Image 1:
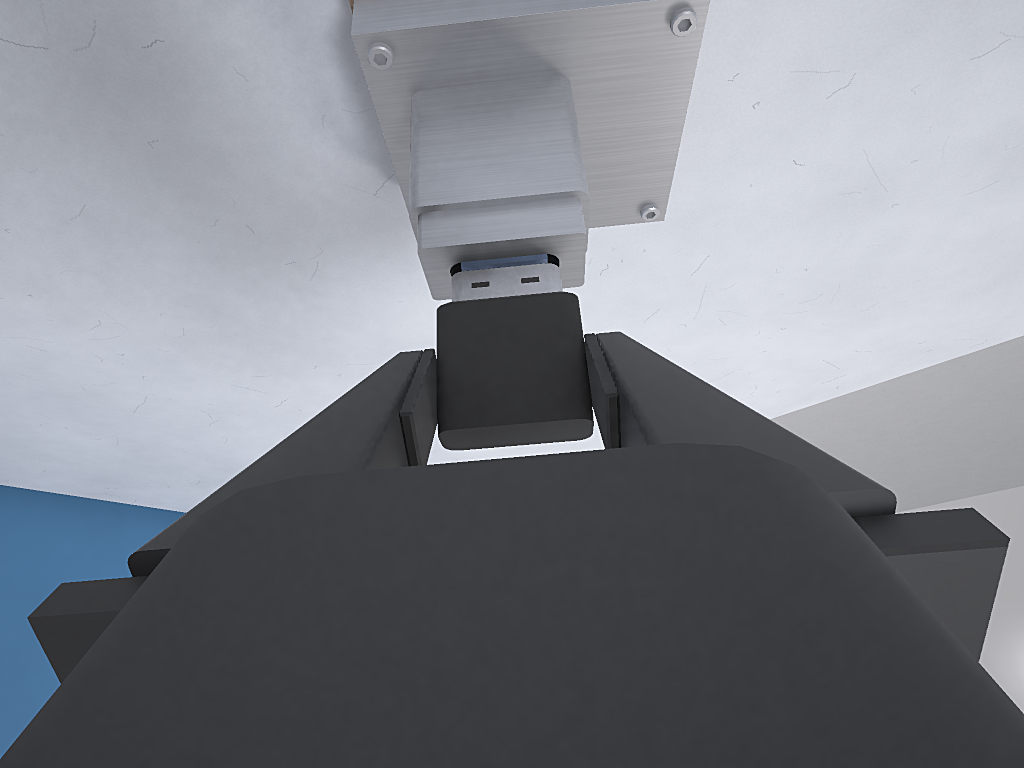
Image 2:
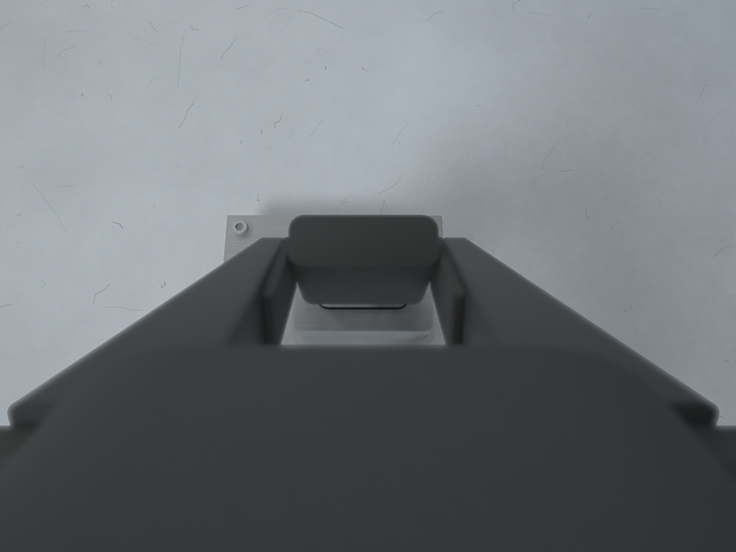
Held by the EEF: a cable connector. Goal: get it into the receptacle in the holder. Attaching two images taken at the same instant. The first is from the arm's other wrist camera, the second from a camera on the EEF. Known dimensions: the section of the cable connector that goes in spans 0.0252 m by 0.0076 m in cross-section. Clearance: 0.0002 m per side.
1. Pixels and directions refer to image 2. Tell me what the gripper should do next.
It's lined up and straight, so slide it straight in.
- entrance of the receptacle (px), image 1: (504, 268)
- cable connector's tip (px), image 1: (505, 276)
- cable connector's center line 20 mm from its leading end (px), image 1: (510, 351)
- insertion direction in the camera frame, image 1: [-0.06, -0.89, 0.46]
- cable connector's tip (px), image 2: (362, 293)
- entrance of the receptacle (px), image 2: (363, 295)
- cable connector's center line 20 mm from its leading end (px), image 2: (363, 270)
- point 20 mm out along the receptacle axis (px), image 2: (363, 273)
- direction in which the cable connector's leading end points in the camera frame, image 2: [0.00, 0.31, 0.95]
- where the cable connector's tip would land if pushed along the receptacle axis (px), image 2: (362, 295)
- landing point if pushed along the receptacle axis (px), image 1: (505, 268)
